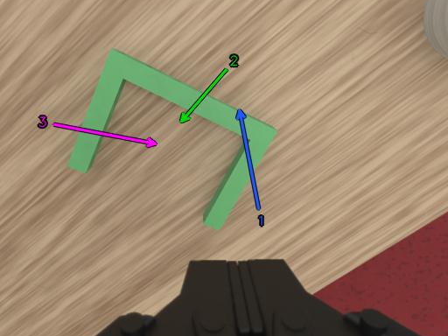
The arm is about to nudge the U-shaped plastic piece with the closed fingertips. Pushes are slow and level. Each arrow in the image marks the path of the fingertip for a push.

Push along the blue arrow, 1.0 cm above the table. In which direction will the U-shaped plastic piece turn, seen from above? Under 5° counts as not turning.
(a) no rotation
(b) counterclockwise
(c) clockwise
b

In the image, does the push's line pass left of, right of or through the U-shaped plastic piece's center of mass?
Right of it

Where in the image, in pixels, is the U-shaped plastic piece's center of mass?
(178, 130)

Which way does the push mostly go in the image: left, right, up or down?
up

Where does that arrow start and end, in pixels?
From (258, 208) to (239, 110)
